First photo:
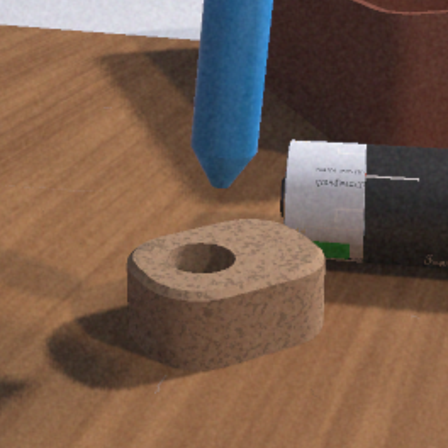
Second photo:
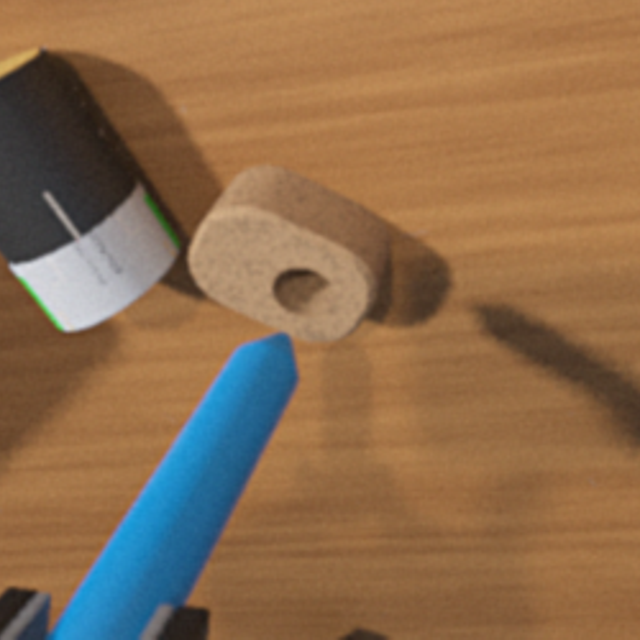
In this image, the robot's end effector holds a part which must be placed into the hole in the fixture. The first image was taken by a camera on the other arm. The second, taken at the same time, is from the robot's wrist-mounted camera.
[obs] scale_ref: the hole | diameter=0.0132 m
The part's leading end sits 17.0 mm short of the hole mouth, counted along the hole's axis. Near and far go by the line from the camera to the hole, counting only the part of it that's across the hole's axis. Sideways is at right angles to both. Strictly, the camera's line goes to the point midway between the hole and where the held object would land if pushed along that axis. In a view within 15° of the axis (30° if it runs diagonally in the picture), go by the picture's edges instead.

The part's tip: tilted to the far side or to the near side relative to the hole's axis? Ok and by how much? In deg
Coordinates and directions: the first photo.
2° to the near side

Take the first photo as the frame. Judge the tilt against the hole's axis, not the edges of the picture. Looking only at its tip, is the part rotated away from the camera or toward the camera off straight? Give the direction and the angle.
Toward the camera, 2°

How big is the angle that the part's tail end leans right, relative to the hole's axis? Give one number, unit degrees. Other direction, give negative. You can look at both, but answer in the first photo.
6

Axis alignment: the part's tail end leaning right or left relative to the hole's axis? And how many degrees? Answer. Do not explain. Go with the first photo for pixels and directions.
6° right

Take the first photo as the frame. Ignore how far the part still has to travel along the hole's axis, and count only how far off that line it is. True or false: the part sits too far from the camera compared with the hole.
False

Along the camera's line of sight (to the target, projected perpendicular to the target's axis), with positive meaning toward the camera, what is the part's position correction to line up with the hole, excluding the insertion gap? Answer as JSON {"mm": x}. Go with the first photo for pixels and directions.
{"mm": -5}
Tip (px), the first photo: x=219, y=185
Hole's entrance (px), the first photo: x=201, y=257
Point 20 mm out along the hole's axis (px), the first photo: x=200, y=159
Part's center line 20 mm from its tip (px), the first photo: x=230, y=79
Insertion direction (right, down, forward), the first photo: [0.03, 0.97, 0.23]
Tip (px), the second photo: x=283, y=339
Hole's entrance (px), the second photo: x=303, y=293
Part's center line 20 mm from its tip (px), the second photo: x=225, y=438
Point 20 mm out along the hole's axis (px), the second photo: x=266, y=377
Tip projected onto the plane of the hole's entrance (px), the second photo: x=313, y=271
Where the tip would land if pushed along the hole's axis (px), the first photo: x=220, y=270

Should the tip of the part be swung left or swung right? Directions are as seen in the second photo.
It should be swung left.

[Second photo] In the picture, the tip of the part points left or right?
right
